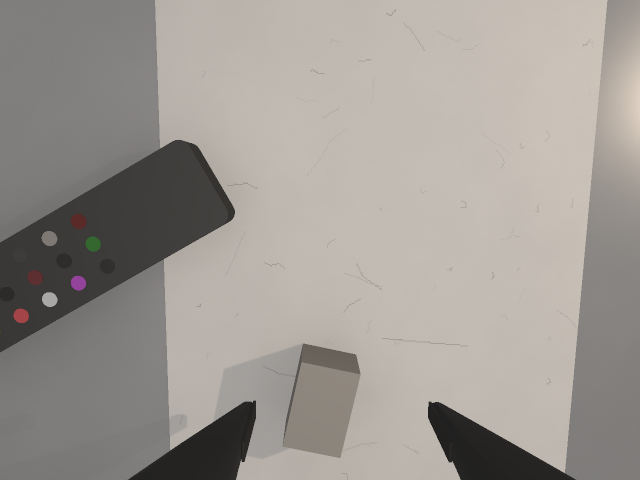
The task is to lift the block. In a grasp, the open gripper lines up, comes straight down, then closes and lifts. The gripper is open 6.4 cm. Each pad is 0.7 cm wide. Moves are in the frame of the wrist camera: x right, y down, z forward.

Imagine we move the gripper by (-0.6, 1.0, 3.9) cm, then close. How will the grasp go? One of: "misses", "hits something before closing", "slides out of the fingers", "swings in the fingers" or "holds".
misses

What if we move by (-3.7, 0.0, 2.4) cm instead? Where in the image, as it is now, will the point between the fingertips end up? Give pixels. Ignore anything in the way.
(252, 387)

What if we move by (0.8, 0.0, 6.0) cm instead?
(351, 364)
